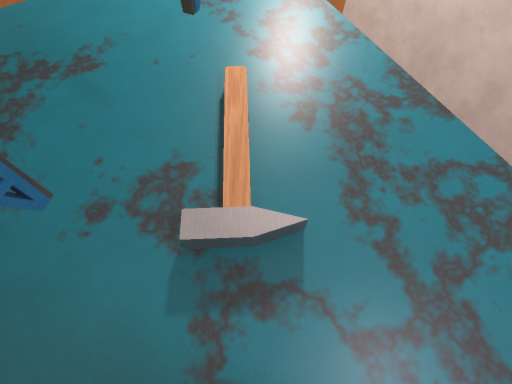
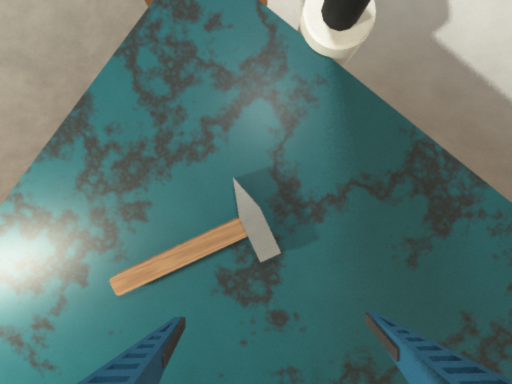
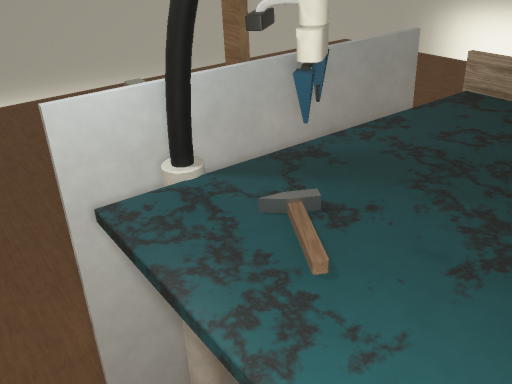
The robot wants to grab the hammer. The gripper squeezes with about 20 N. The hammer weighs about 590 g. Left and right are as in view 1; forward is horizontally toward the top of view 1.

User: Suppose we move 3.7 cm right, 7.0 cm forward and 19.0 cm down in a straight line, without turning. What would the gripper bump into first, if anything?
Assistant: The hammer
